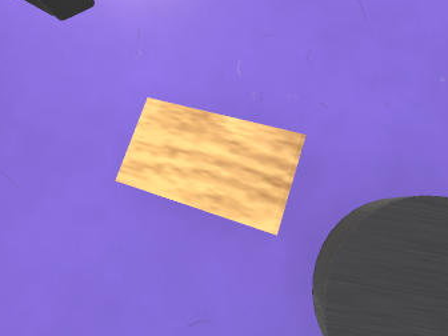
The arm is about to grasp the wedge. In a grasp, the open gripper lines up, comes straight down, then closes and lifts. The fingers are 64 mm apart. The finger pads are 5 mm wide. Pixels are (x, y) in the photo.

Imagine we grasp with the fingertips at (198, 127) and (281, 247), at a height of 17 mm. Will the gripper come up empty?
Yes.
